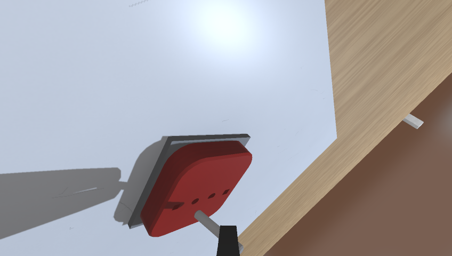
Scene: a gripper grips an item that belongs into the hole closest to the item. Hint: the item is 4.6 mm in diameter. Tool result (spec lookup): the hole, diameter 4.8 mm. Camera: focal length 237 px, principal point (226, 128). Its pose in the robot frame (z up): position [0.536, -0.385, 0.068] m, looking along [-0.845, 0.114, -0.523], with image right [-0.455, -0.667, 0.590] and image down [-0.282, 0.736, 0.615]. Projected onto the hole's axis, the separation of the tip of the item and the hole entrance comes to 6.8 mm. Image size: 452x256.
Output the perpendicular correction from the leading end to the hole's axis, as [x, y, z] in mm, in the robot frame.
[-3.5, -1.2, 0.0]
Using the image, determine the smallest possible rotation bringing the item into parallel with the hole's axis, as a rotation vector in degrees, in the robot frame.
[-16, -2, 0]
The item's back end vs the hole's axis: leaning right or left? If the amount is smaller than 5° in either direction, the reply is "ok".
Right
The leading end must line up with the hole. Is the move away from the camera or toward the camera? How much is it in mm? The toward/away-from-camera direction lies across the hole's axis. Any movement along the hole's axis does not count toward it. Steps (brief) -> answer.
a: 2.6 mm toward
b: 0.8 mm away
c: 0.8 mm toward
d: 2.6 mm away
Leading end at (196, 213), hole at (195, 201)
Gap along the axis ≈ 6.8 mm
Pushed straight in, it lands at (189, 202)
Its miss has a component of 1.9 px toward the camera
Scale that way ≈ 0.74 px/mm
Offset = 1.9 / 0.74 = 2.6 mm
Answer: d
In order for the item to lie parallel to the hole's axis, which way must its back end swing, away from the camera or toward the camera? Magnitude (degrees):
9° away
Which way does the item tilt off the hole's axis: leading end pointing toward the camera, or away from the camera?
Away
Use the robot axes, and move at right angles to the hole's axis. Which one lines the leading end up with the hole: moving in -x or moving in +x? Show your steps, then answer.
Move right ≈ 2.7 mm, along [-0.45, -0.89, 0.00]
Move away from the camera ≈ 2.6 mm, along [-0.89, 0.45, 0.00]
x: 2.7 × -0.45 + 2.6 × -0.89 = -3.5 mm
Answer: -x
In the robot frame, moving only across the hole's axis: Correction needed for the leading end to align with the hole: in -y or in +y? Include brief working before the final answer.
Move right ≈ 2.7 mm, along [-0.45, -0.89, 0.00]
Move away from the camera ≈ 2.6 mm, along [-0.89, 0.45, 0.00]
y: 2.7 × -0.89 + 2.6 × 0.45 = -1.2 mm
Answer: -y
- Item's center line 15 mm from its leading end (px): (217, 231)
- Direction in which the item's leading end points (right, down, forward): [-0.74, -0.37, 0.56]
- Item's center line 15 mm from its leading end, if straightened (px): (213, 238)
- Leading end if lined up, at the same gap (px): (201, 211)
